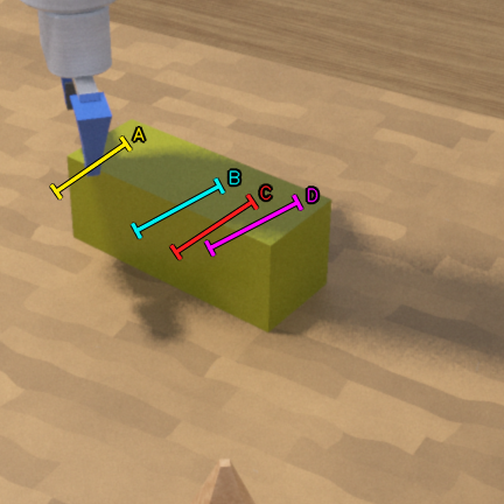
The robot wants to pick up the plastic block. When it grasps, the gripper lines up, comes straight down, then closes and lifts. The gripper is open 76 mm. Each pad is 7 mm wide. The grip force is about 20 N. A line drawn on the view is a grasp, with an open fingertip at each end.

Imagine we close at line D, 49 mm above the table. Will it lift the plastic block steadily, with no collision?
No
